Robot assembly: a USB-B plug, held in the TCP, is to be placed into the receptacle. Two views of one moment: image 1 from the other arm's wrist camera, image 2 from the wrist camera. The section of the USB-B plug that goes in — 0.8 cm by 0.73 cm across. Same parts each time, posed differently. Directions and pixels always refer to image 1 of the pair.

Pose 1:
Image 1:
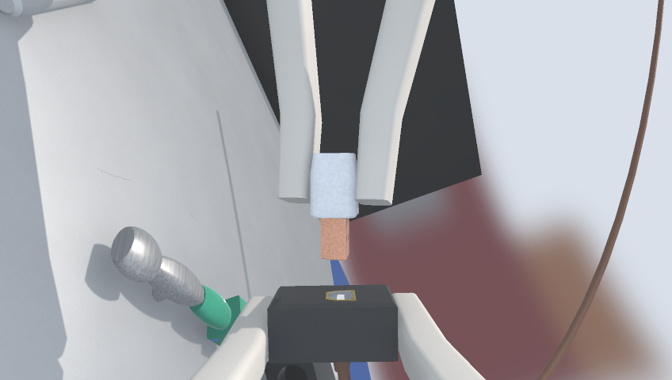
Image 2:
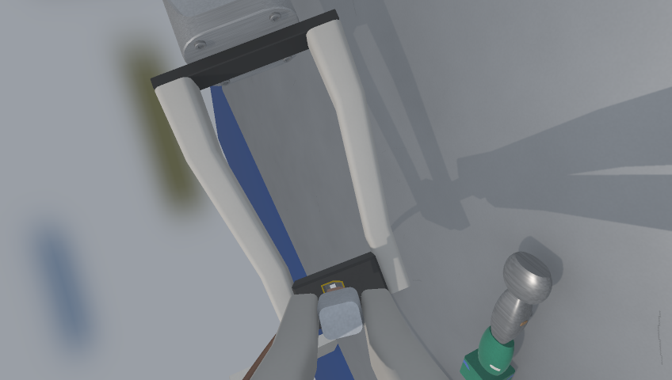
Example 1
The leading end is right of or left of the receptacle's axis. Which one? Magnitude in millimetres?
left, 1.5 mm
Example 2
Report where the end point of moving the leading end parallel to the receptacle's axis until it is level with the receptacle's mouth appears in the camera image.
(335, 295)
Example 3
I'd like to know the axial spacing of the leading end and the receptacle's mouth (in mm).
11.3 mm

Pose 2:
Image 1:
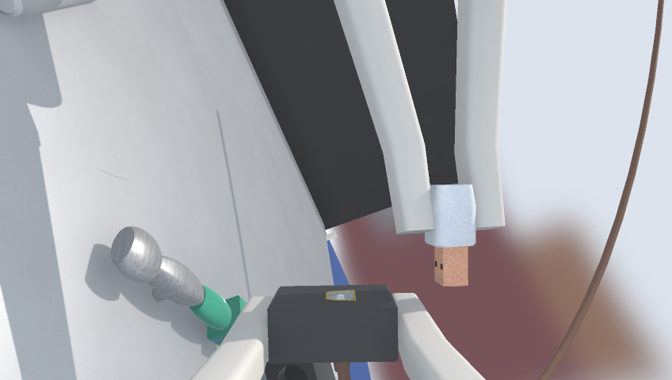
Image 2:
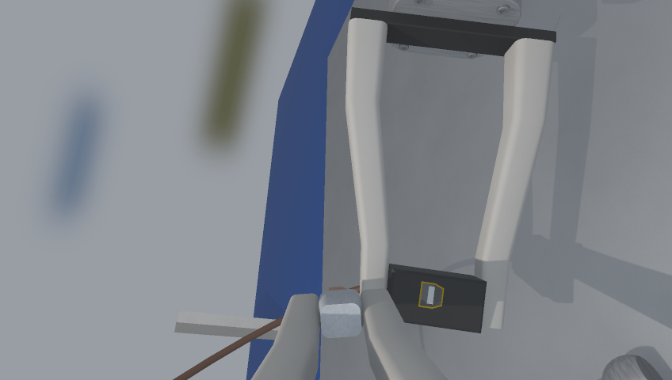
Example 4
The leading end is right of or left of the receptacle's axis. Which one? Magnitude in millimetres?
right, 32.2 mm
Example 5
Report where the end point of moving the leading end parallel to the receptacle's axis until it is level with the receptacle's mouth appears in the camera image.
(450, 288)
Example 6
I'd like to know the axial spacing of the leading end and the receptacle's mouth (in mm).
1.6 mm

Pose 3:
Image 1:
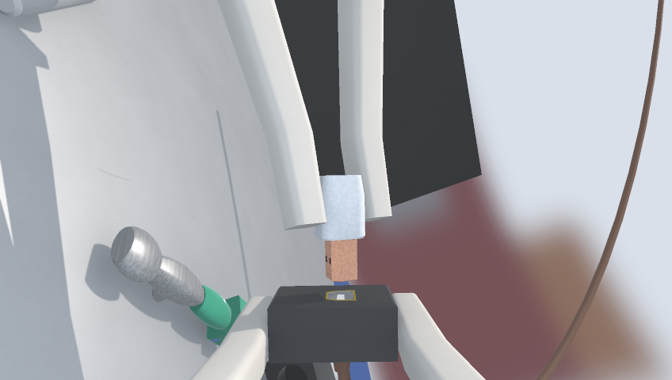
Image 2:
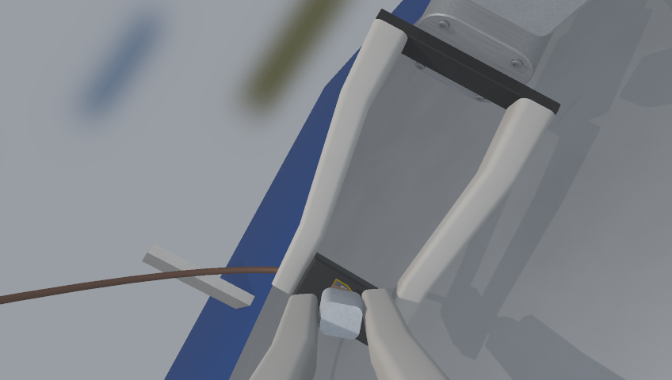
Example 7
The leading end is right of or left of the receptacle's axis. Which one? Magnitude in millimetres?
right, 0.1 mm
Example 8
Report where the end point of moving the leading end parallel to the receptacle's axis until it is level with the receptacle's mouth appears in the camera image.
(340, 295)
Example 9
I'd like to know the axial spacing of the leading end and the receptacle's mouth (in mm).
5.1 mm

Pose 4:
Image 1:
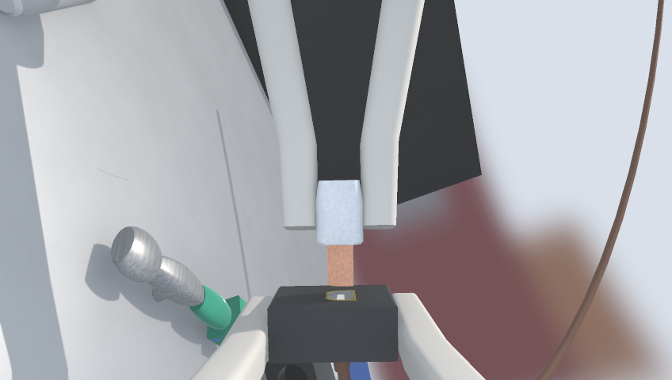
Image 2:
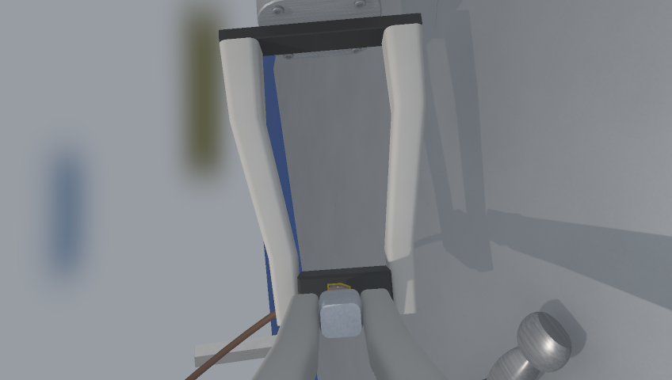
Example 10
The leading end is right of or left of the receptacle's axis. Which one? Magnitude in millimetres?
0.0 mm
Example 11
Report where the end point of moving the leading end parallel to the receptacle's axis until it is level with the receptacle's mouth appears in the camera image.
(340, 295)
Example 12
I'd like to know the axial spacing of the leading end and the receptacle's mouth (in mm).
3.6 mm
